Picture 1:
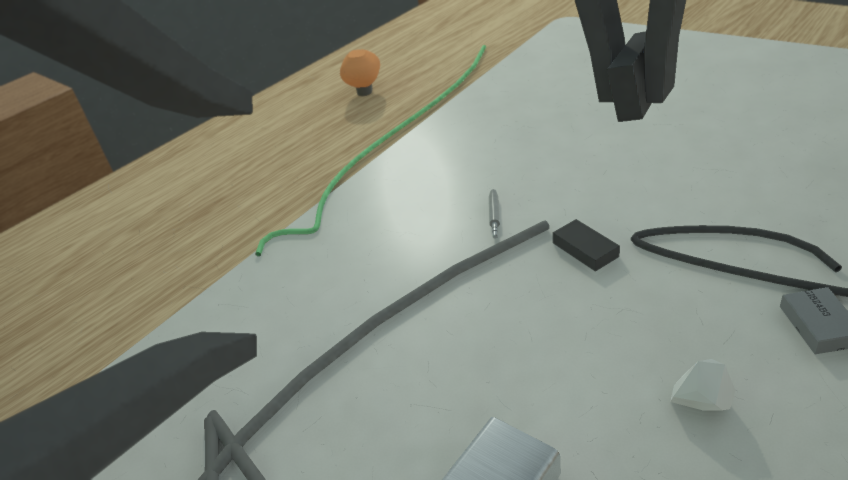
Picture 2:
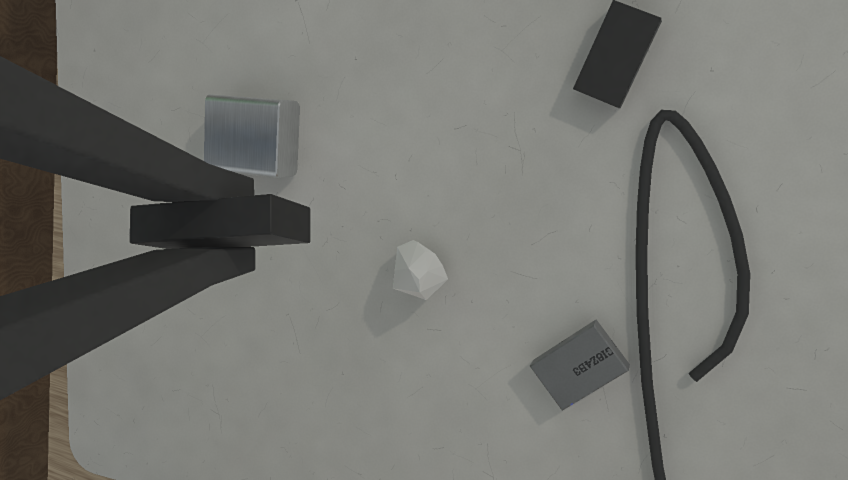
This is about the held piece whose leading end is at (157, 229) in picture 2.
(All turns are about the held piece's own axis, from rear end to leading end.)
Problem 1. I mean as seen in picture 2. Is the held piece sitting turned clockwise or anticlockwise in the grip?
Clockwise

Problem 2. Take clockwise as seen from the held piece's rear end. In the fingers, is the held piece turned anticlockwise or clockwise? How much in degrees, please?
Clockwise, 8°

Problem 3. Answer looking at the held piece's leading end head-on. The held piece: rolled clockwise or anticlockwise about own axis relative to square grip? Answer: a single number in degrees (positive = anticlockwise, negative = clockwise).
8

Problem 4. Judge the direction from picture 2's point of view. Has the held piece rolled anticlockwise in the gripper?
No
